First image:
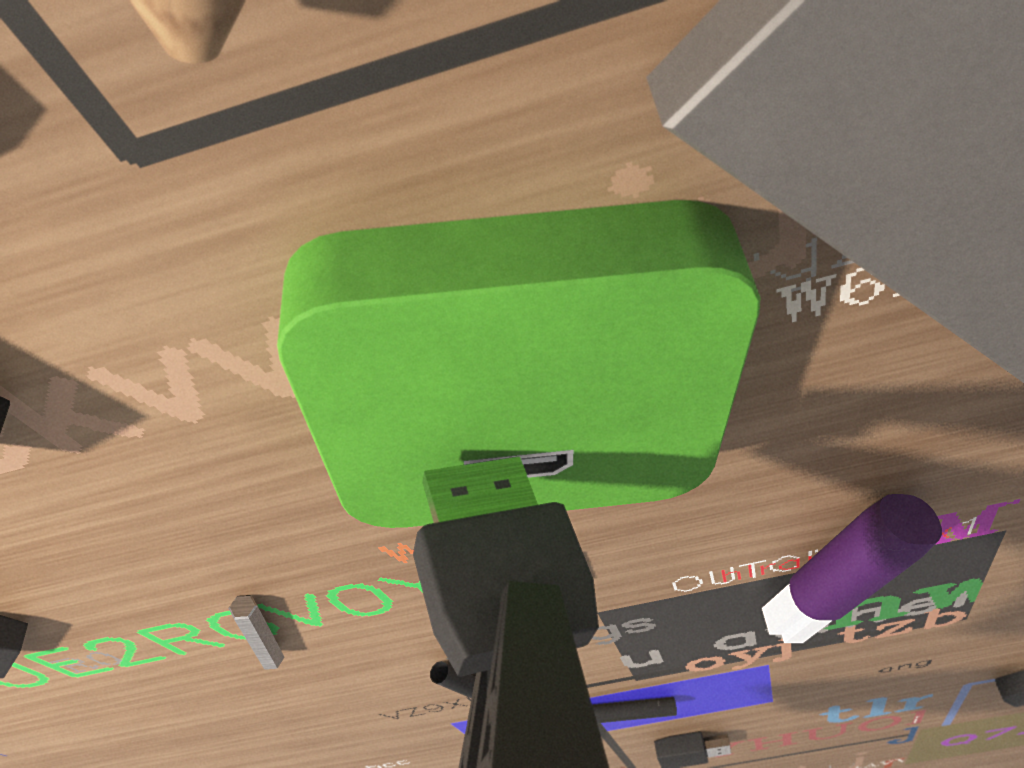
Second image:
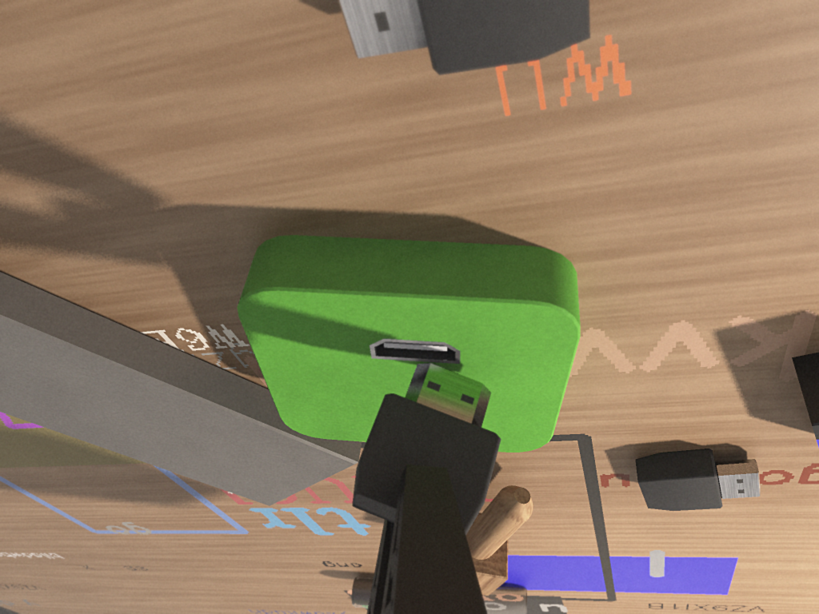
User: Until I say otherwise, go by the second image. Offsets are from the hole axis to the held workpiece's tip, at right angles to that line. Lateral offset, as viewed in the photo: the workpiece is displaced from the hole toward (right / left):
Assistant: Right

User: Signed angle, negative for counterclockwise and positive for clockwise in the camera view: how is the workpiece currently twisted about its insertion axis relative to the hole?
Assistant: 14°

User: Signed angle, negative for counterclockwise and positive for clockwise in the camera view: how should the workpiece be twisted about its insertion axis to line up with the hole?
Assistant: -14°

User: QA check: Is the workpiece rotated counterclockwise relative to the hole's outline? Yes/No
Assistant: No

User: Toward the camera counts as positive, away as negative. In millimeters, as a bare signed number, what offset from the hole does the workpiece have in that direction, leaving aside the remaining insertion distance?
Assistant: -3.8

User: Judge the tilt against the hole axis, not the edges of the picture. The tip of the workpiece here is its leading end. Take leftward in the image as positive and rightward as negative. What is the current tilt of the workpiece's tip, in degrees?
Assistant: -12°
